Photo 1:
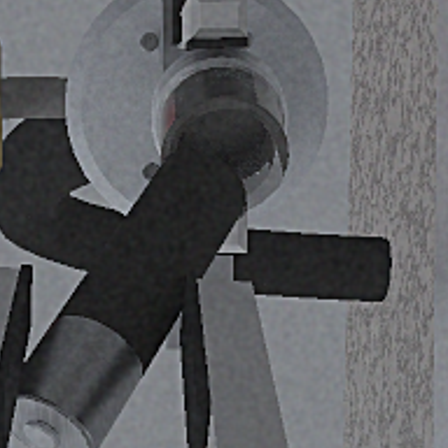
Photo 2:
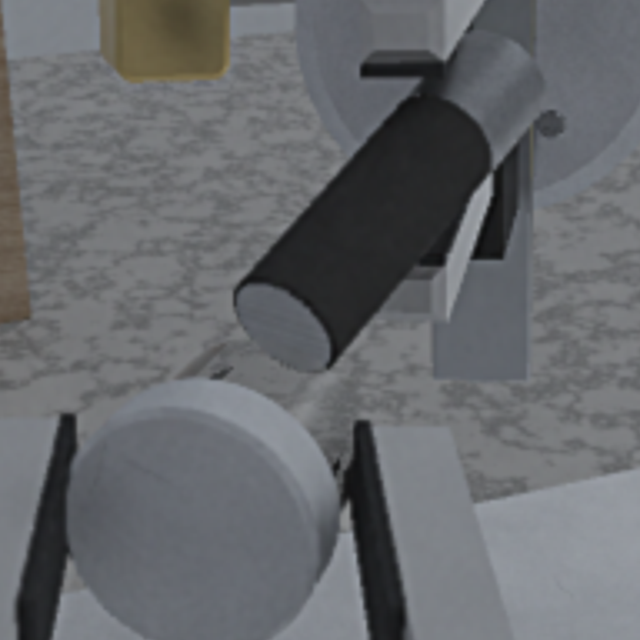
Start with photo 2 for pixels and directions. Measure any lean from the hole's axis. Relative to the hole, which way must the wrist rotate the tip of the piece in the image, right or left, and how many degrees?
Right, 19 degrees

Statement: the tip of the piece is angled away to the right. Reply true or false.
false

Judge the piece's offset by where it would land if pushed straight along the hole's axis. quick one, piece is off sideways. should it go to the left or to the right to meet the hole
to the right

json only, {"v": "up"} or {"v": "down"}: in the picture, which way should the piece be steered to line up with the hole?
{"v": "down"}

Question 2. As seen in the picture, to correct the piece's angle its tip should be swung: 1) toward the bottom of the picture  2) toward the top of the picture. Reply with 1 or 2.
2
